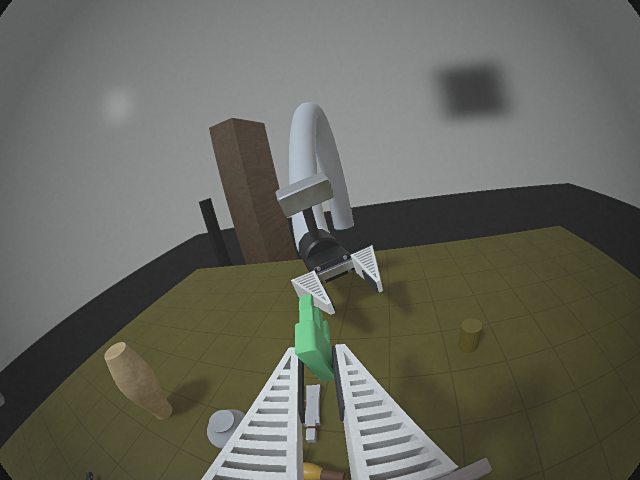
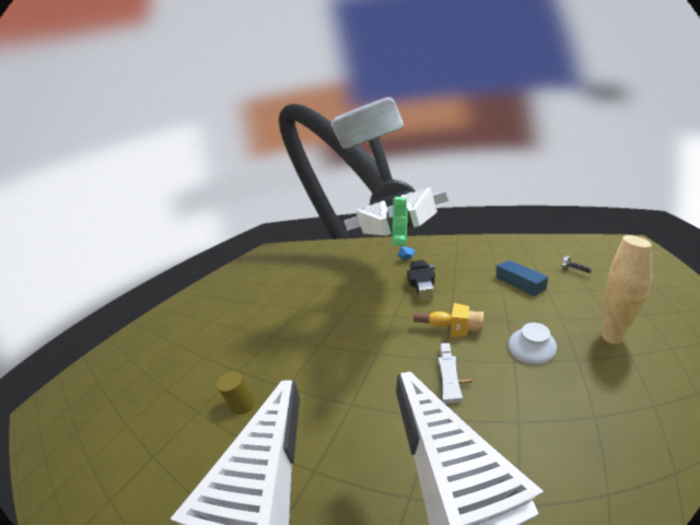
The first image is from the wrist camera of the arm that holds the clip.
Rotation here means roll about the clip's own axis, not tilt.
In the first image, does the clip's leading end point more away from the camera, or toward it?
away

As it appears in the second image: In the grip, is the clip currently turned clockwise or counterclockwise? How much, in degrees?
18.0° clockwise

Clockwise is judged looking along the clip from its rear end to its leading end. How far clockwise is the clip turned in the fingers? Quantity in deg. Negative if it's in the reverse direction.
-18.0

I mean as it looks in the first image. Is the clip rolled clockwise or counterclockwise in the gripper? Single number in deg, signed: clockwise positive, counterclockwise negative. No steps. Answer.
-18.0
